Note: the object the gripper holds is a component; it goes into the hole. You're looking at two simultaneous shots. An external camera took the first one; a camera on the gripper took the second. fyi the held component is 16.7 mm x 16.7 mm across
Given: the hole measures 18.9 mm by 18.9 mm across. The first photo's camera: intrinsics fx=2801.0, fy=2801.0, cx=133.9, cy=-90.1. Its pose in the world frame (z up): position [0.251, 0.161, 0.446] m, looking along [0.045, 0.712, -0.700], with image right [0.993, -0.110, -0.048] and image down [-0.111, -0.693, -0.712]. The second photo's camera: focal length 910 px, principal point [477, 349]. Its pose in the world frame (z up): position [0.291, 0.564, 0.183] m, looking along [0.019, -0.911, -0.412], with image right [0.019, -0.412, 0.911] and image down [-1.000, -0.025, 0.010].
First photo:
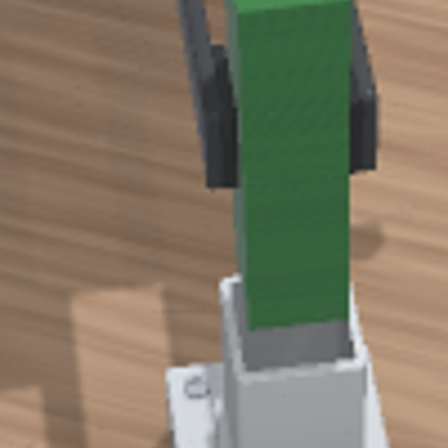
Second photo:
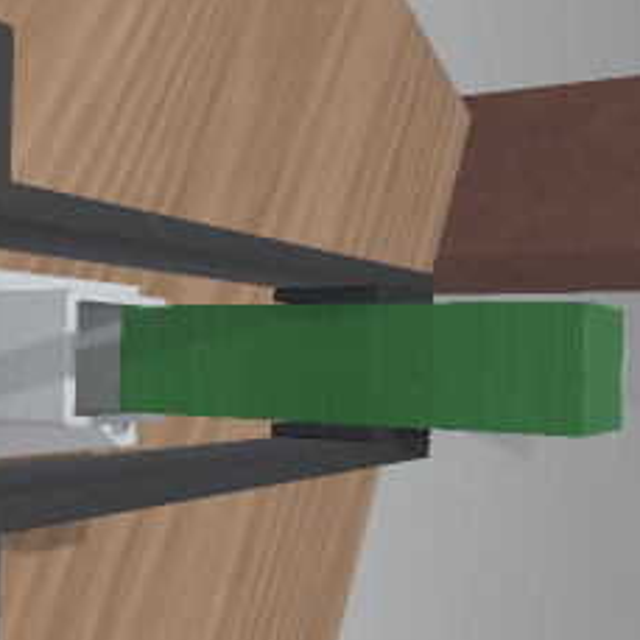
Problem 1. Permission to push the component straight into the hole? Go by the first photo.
Yes. It's lined up and straight, so push it straight in.
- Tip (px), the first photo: [291, 285]
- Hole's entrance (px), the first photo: [292, 320]
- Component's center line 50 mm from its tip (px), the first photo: [287, 85]
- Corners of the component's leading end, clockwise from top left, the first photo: [235, 252], [333, 240], [349, 319], [248, 331]
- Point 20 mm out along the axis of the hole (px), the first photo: [291, 246]
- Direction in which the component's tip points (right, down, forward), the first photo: [0.05, 0.71, 0.70]
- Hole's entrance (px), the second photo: [121, 359]
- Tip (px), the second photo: [158, 359]
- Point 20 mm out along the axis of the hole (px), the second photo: [213, 360]
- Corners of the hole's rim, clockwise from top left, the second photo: [77, 299], [162, 307], [160, 412], [74, 416]
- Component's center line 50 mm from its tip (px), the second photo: [426, 365]
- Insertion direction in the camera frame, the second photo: [-0.91, -0.01, 0.41]
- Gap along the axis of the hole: 9 mm
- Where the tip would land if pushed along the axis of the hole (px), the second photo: [118, 358]
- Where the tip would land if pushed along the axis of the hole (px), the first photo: [291, 318]
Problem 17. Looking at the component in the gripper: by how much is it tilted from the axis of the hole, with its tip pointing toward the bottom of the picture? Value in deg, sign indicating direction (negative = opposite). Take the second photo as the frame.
-0.1
